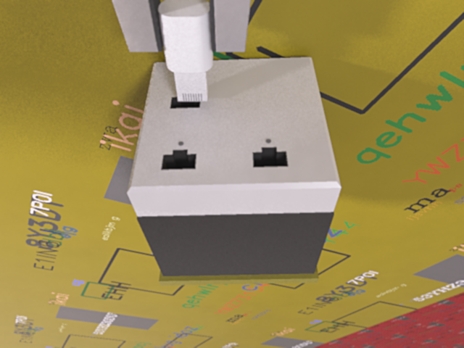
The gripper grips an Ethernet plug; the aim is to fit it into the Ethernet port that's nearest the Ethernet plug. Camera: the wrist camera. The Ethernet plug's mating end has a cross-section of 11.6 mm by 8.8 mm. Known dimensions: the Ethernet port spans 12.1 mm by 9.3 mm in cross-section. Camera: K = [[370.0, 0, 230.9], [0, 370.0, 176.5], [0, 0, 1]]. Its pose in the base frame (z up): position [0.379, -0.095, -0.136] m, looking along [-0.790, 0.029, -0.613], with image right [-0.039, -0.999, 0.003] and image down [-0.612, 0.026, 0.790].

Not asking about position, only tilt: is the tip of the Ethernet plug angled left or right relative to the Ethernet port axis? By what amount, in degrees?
2 degrees left
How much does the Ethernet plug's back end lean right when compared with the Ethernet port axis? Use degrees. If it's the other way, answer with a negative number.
2
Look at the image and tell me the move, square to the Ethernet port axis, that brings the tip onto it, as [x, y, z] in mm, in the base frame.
[0.0, 3.5, 0.4]
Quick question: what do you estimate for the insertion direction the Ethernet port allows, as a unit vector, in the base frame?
[-1.00, 0.00, 0.00]
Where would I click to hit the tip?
(193, 96)
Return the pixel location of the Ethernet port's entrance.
(185, 102)
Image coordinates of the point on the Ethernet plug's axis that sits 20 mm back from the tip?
(188, 52)
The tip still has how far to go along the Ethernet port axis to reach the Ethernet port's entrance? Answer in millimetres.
2.8 mm
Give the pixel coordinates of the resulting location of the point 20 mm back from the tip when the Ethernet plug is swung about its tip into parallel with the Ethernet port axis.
(186, 52)
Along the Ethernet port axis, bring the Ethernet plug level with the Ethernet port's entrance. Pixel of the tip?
(194, 101)
